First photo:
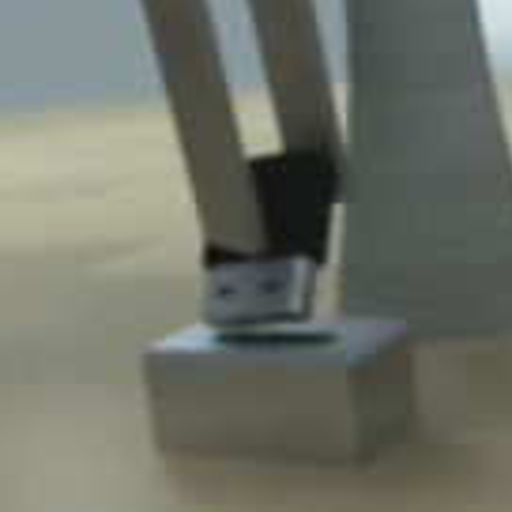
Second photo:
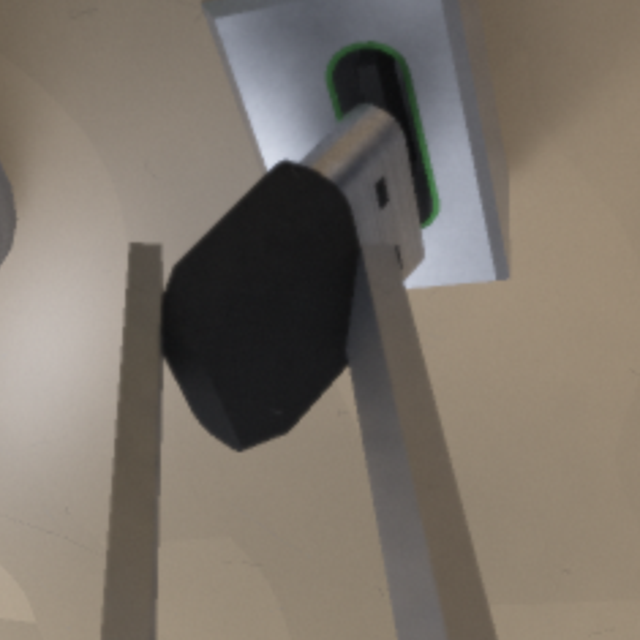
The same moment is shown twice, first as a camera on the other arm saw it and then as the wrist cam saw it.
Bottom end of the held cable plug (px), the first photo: [255, 320]
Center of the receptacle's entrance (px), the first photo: [274, 337]
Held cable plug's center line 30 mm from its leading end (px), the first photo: [273, 181]
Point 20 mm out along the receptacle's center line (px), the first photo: [262, 239]
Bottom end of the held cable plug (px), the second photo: [391, 187]
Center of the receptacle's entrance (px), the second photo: [384, 144]
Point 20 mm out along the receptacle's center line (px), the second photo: [369, 257]
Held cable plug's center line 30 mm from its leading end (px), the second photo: [225, 362]
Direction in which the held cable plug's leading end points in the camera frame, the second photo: [0.68, -0.67, 0.31]
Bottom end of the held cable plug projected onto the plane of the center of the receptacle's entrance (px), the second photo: [393, 169]
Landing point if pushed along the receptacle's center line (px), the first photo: [257, 337]

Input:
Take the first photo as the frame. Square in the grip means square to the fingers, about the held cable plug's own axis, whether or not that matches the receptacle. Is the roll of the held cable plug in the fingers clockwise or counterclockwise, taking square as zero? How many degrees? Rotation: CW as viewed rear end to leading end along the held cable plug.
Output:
Counterclockwise, 22.4°

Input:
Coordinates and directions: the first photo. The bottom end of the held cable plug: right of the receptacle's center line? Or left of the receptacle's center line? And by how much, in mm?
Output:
Left, 3.4 mm

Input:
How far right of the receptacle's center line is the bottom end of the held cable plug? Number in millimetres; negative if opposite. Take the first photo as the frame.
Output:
-3.4

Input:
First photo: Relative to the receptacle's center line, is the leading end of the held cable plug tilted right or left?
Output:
Left

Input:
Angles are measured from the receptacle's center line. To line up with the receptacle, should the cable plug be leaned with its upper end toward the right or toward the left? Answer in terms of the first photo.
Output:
Its upper end should be leaned toward the left.

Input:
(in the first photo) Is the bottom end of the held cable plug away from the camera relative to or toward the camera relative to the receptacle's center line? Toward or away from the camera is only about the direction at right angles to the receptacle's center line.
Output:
Away

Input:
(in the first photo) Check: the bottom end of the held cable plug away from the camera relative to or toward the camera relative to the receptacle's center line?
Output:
Away

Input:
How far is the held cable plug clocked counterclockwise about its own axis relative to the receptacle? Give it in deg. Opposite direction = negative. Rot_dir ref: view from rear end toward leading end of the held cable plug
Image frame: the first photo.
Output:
-6.3

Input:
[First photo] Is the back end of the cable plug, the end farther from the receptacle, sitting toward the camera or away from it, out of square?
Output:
Away from it

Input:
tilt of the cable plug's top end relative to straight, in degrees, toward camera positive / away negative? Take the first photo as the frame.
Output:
-31.0°

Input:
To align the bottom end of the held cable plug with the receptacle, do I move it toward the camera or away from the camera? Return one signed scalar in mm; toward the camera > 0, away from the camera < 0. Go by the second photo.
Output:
+3.6

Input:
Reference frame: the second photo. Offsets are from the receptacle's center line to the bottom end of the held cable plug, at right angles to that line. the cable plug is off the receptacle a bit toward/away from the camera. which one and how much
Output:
away, 3.6 mm
